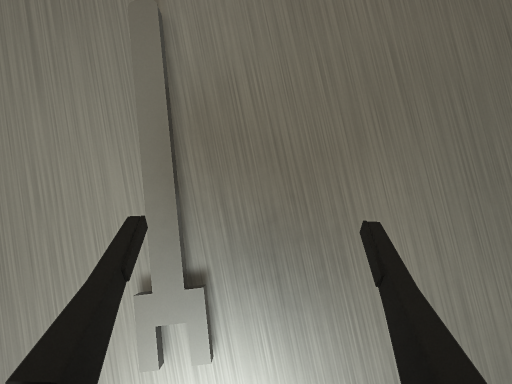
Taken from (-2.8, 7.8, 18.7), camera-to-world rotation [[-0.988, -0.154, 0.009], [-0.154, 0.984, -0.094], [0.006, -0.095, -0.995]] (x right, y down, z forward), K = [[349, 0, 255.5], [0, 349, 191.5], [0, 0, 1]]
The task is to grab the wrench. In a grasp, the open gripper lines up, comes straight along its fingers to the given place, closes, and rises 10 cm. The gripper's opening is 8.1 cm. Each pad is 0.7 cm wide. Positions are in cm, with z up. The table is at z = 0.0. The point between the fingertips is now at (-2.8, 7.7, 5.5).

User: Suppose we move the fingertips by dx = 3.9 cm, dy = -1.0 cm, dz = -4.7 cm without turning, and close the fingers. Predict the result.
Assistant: It's held firmly, and lifts cleanly.
